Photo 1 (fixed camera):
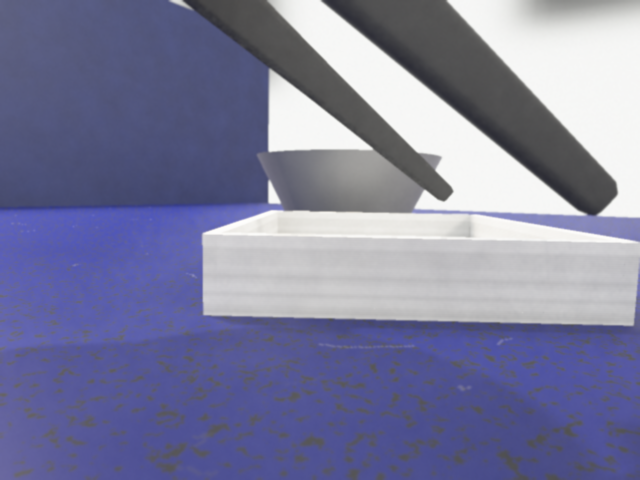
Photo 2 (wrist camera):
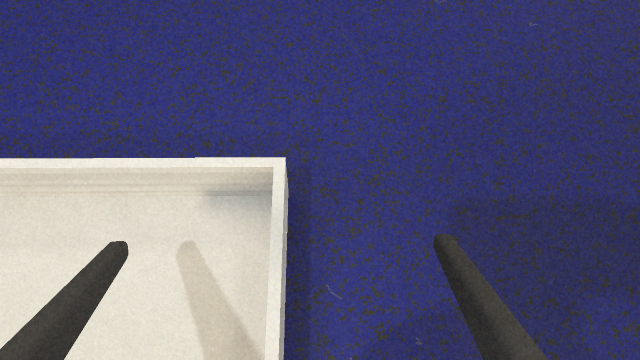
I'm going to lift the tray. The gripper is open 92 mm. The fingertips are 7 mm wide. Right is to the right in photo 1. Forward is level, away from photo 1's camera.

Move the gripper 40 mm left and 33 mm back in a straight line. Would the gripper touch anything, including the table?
No.
